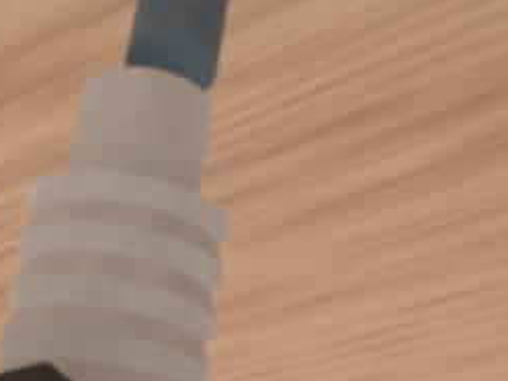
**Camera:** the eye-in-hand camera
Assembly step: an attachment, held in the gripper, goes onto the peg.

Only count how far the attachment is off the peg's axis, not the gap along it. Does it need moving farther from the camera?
No.
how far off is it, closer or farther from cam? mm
farther, 1.0 mm
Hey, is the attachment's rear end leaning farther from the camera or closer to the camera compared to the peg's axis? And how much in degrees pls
farther, 14°
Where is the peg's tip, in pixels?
(170,67)
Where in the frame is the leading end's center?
(147,98)
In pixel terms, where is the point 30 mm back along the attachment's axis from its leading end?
(103,357)
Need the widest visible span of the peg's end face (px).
93 px
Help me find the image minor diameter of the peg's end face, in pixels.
63 px
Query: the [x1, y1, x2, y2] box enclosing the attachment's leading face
[83, 65, 212, 128]
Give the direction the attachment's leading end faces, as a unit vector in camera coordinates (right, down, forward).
[0.15, -0.94, 0.29]
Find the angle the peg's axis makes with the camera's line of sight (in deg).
48°
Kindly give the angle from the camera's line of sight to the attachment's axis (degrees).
63°
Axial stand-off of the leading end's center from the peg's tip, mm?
4.1 mm
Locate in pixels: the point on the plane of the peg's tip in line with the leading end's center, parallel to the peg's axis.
(153,70)
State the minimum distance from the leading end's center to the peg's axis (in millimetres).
2.1 mm
